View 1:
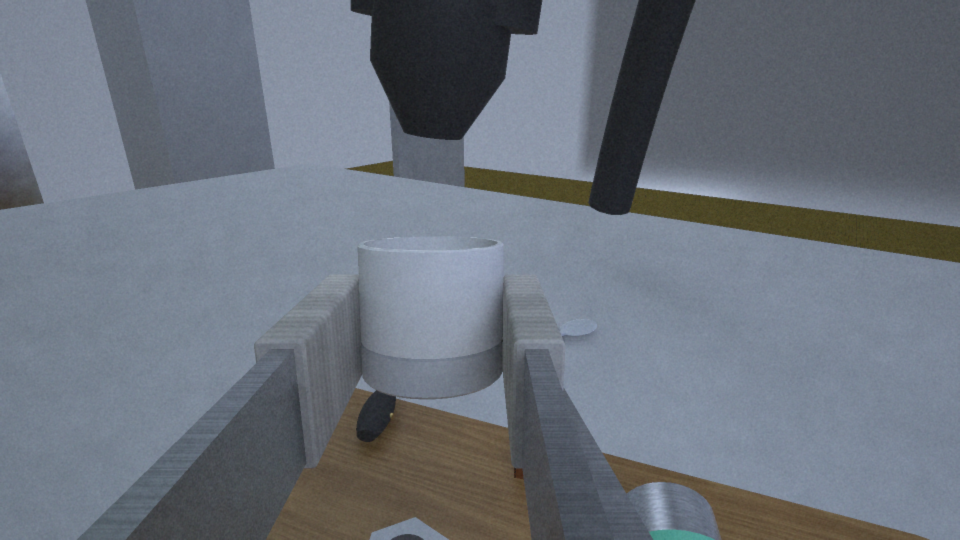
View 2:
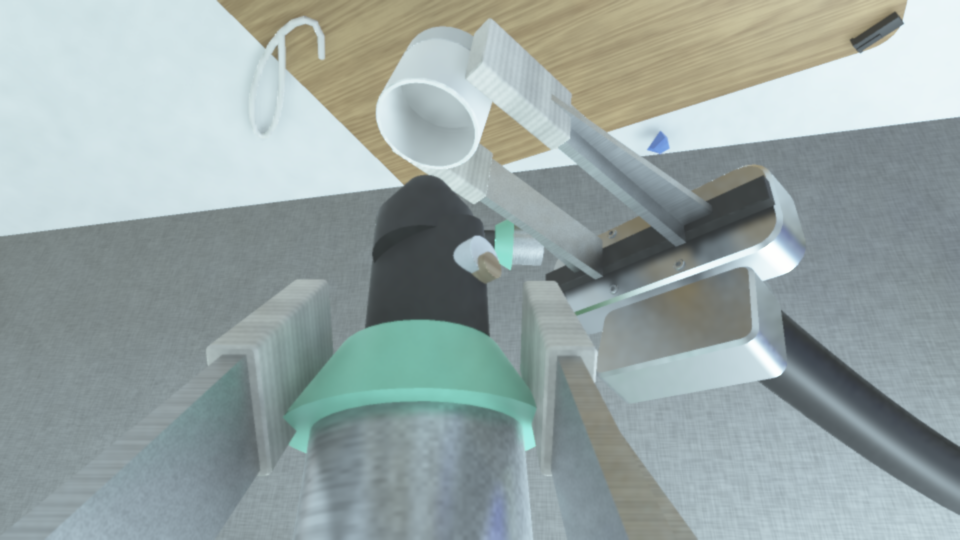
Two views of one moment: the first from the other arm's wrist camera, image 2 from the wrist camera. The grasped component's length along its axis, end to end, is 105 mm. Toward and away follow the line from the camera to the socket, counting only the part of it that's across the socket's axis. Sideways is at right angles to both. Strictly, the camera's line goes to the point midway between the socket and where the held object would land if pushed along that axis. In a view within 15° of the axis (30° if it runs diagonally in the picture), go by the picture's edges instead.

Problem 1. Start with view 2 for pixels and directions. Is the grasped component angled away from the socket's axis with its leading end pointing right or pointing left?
left
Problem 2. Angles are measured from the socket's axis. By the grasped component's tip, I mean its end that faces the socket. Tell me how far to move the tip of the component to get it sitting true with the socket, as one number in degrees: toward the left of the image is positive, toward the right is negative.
-14°
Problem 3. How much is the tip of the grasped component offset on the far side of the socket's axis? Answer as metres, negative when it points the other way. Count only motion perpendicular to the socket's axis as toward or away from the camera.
0.0011
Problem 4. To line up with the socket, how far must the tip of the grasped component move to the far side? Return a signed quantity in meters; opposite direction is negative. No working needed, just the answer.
-0.0011
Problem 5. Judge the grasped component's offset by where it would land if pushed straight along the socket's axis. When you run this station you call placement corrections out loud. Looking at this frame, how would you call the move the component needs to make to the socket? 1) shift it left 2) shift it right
1
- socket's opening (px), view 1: (431, 242)
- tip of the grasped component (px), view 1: (433, 135)
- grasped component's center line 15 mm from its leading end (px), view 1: (439, 61)
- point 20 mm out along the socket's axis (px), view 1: (430, 157)
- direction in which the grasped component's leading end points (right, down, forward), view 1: [-0.12, 0.92, 0.36]
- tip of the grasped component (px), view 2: (427, 190)
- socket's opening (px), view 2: (427, 127)
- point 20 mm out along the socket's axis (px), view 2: (409, 167)
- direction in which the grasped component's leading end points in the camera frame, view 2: [-0.04, -0.83, 0.56]
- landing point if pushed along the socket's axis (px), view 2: (446, 139)
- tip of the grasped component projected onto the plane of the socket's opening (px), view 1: (434, 245)
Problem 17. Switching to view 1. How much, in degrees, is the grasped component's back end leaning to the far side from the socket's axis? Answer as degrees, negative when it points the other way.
-13
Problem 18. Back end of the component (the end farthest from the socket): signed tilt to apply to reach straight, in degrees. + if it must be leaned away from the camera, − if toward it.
13°
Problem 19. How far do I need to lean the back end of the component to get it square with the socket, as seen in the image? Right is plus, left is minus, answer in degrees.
-6°
